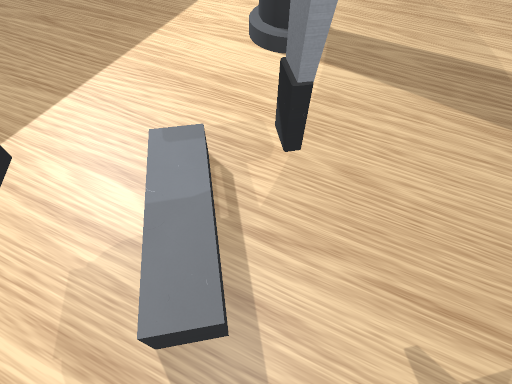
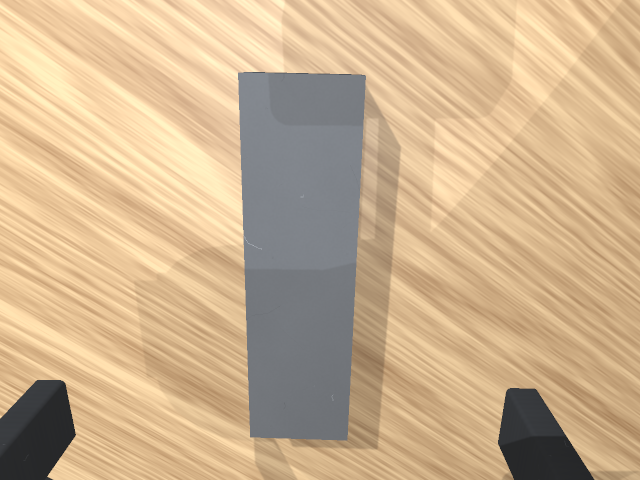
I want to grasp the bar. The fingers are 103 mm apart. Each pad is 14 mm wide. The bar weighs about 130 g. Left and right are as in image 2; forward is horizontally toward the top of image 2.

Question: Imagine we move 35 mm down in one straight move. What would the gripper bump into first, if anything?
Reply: Nothing

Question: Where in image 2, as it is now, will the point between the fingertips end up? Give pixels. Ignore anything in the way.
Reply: (294, 336)

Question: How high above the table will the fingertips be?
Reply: 46 mm

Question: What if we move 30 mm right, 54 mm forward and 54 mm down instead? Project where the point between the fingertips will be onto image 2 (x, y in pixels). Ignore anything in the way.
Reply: (394, 150)
